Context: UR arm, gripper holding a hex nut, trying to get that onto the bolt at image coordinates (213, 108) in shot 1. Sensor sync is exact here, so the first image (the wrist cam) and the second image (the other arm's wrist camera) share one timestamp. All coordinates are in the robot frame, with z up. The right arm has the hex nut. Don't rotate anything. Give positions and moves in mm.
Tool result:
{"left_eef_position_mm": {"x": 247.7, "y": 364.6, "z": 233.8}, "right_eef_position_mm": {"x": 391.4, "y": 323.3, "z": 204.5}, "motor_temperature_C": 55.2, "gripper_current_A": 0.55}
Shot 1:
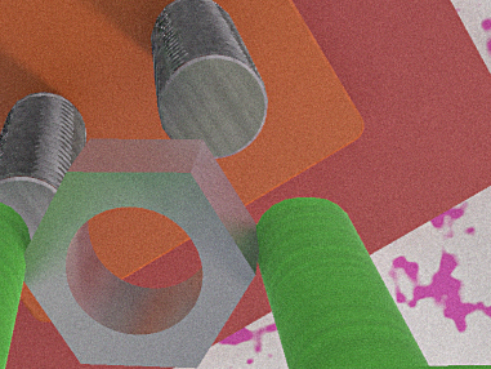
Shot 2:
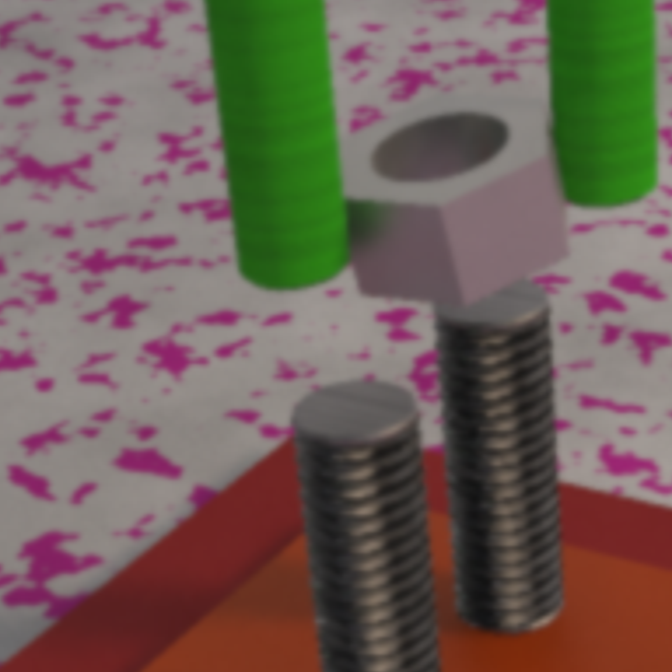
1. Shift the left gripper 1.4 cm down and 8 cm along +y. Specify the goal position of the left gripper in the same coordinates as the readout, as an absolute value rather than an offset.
{"x": 247.7, "y": 444.6, "z": 219.8}

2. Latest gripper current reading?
0.55 A
